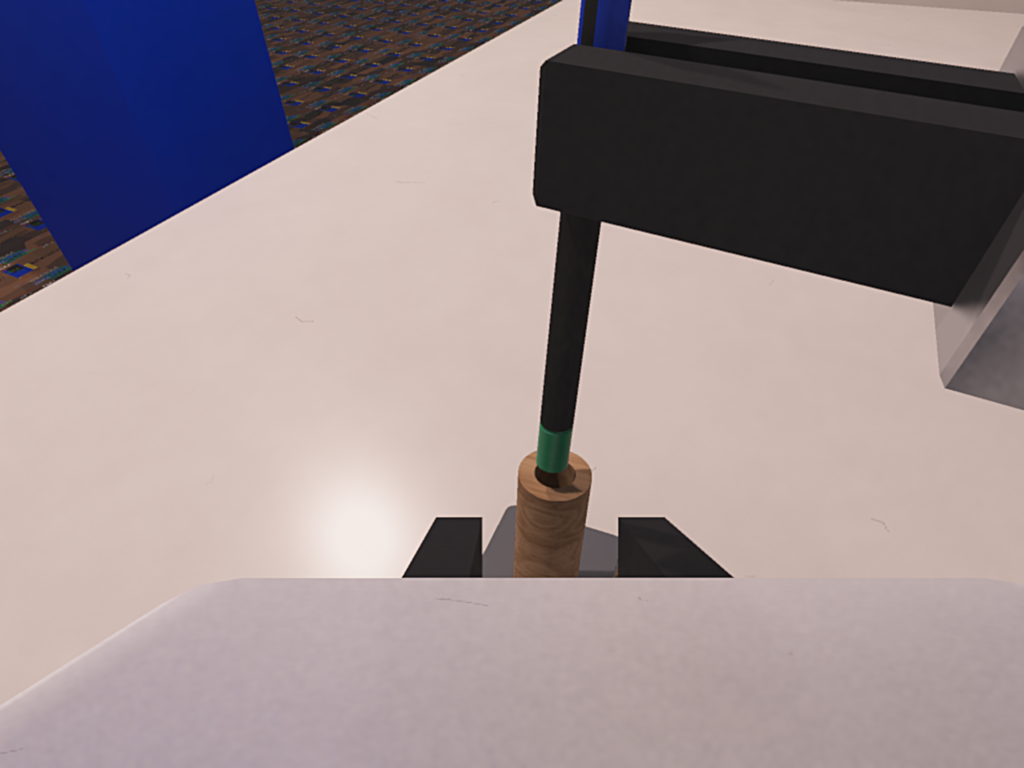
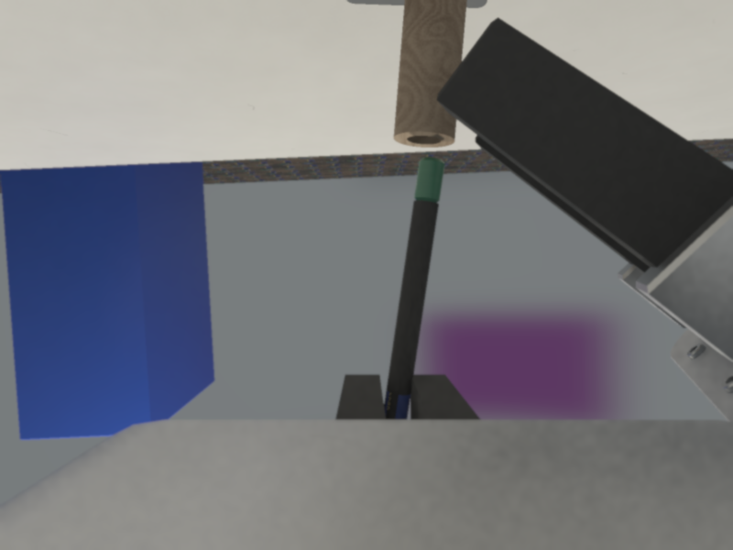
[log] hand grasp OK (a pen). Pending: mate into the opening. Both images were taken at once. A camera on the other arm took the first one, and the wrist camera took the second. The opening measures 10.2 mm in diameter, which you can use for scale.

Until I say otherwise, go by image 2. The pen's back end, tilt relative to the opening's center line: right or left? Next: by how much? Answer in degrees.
3.5° left
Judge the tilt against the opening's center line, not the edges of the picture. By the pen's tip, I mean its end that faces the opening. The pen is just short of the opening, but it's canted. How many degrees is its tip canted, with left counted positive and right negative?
-3.5°
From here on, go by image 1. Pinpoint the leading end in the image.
(551,465)
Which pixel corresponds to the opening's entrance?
(555,473)
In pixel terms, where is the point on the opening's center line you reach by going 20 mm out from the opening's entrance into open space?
(561,410)
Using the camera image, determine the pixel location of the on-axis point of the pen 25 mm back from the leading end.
(562,376)
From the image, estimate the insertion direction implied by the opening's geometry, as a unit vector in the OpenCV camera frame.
[-0.02, 0.80, 0.60]
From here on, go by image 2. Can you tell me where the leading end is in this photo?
(432,159)
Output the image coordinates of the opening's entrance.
(423,140)
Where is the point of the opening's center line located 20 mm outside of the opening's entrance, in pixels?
(418,207)
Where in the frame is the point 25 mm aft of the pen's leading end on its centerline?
(420,242)
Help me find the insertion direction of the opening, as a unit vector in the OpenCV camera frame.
[0.08, -1.00, -0.05]
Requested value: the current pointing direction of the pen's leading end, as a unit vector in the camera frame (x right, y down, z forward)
[0.14, -0.99, -0.05]
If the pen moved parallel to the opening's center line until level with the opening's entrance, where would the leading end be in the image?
(434,141)
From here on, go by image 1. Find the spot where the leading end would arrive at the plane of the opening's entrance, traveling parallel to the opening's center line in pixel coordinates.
(550,481)
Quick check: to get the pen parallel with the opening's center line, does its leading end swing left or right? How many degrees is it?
1.2° right
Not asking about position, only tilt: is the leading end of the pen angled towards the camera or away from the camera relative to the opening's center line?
towards
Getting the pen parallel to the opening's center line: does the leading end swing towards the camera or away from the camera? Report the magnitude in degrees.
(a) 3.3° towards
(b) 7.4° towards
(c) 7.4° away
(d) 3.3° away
d
